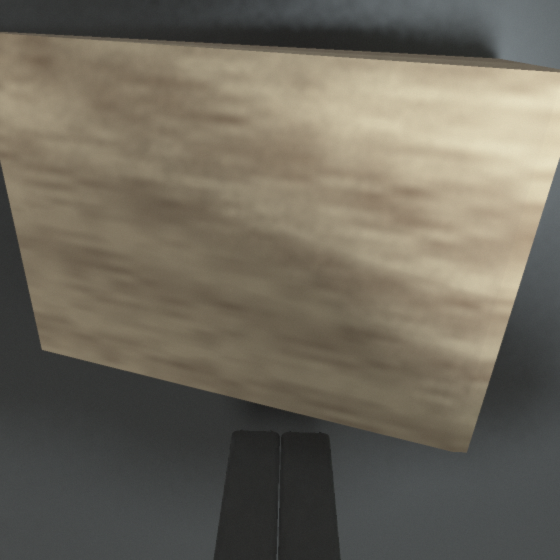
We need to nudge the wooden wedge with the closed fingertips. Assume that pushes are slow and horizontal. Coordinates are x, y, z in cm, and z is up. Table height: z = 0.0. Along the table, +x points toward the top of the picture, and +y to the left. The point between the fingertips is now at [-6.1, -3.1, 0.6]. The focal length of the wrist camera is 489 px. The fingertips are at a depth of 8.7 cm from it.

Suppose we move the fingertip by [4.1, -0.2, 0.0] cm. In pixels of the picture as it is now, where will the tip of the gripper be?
[293, 240]

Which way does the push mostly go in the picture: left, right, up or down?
up

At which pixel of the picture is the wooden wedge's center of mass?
[295, 242]

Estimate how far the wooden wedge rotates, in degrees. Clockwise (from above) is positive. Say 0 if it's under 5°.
0

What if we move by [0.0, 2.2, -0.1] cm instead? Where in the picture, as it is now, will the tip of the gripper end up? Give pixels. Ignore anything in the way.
[157, 444]
